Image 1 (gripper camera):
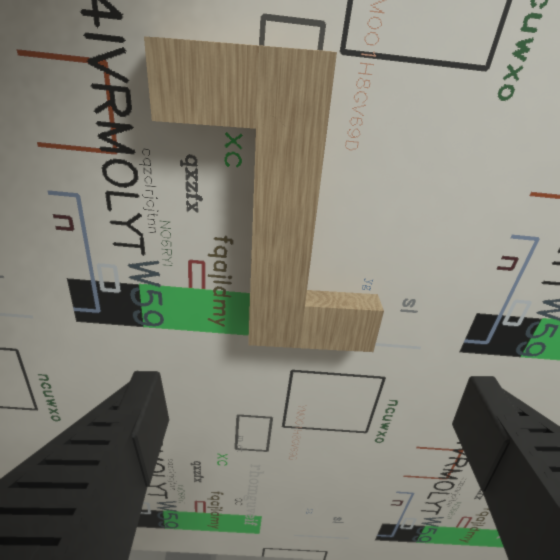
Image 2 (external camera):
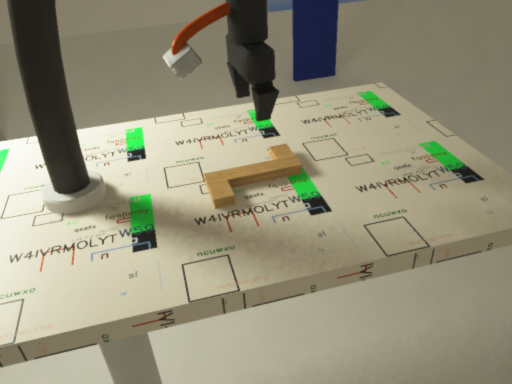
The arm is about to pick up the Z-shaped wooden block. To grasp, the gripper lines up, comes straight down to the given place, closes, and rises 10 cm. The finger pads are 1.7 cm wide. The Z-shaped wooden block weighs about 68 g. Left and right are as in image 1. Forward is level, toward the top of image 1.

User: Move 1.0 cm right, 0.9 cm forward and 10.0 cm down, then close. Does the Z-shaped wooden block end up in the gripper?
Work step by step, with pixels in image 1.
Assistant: Open fingertips: (236, 223) and (403, 226)
Their height above the table: 1.3 cm
Way in: clear.
The fingers overlap it by 0.3 cm from their tips.
Width at the pads: 2.9 cm
Once gripped, the pads press on it head-on.
Weight: about 68 g
Center of mass: (283, 221), 0.1 cm horizontally from the middle of where it's gripped
The pads can hold that.
Answer: Yes.

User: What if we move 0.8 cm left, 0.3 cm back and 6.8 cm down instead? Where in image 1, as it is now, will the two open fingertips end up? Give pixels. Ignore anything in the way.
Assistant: (187, 278) and (376, 281)

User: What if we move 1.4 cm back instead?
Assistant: (172, 429) and (447, 433)

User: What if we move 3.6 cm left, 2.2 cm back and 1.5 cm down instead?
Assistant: (79, 406) and (318, 410)

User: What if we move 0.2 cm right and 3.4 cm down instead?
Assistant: (195, 321) and (426, 324)

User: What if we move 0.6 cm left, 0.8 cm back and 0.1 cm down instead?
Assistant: (150, 413) and (431, 417)

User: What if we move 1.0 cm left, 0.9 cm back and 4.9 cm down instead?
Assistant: (176, 316) and (381, 319)

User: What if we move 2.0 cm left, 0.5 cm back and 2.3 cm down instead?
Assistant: (124, 352) and (367, 356)
